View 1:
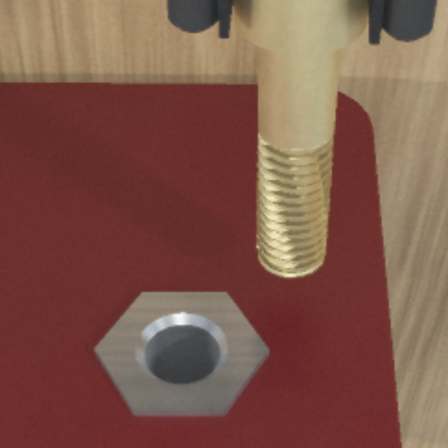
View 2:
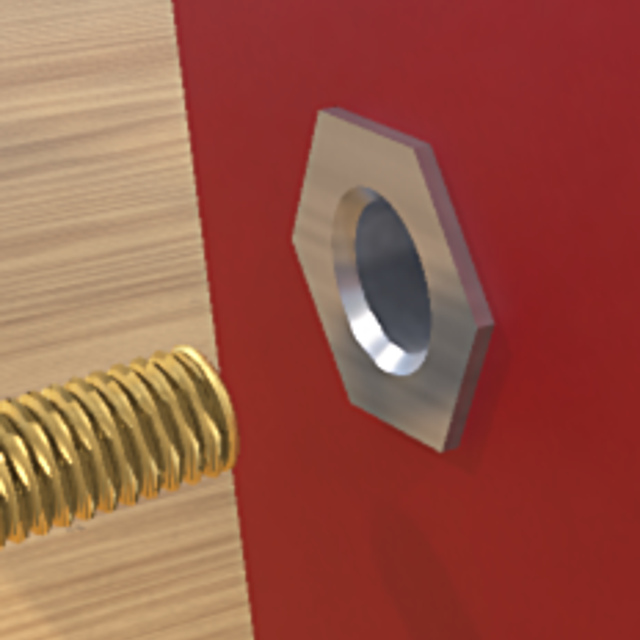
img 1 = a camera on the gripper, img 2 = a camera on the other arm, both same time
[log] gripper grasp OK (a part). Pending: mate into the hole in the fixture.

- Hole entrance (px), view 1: (181, 348)
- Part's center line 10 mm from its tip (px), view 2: (41, 461)
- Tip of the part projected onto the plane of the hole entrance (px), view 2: (289, 386)
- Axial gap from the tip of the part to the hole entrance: 5.1 mm
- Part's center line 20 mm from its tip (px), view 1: (297, 107)
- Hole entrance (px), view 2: (380, 281)

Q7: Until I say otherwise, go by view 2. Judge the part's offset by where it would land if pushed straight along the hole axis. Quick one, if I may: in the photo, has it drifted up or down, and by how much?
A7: Down, 4.5 mm

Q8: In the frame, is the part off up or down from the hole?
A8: down
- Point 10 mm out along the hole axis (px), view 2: (208, 322)
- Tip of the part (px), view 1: (291, 255)
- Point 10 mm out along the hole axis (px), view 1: (176, 289)
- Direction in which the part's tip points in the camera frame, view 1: [-0.01, 0.60, 0.80]

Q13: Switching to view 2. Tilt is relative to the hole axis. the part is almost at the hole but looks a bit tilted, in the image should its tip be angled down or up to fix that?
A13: its tip should be angled down.

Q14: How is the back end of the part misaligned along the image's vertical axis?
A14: Tilted down

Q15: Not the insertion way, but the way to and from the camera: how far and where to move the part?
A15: 15.1 mm closer to the camera

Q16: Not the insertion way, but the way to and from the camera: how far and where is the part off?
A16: 15.1 mm too far from the camera
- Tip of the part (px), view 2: (208, 407)
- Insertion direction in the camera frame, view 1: [-0.01, 0.55, 0.84]
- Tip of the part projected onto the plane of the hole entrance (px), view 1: (289, 285)

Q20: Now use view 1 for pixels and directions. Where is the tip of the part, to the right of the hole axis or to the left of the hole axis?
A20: Right

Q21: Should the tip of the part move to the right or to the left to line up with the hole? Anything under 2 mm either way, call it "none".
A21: Left
